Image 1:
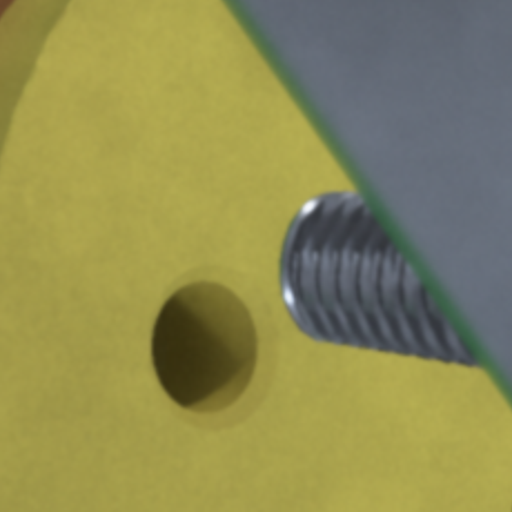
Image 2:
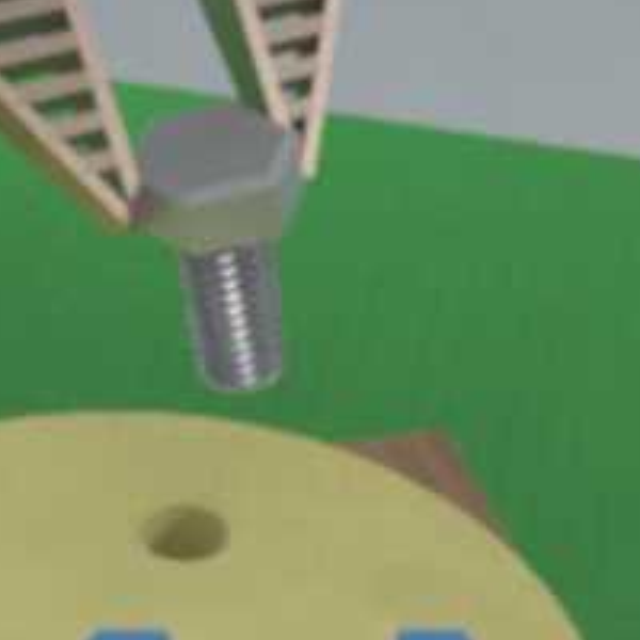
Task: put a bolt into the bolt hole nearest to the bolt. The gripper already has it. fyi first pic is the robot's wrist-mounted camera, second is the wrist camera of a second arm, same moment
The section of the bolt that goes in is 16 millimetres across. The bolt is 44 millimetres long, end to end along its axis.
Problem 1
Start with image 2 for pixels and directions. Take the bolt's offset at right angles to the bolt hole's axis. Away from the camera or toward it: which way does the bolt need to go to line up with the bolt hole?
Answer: toward
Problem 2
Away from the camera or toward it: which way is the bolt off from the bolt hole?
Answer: away
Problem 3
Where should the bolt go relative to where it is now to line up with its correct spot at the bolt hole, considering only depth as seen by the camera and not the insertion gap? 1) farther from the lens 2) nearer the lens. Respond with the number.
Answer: 2
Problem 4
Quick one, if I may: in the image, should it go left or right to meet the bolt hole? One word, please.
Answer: left
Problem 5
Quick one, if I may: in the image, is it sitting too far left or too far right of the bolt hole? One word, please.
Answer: right
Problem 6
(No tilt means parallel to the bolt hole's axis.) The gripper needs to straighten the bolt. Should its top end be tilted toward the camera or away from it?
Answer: away
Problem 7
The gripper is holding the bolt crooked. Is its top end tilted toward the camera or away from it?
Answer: toward
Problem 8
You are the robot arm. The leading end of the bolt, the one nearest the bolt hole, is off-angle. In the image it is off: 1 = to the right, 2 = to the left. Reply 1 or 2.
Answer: 1
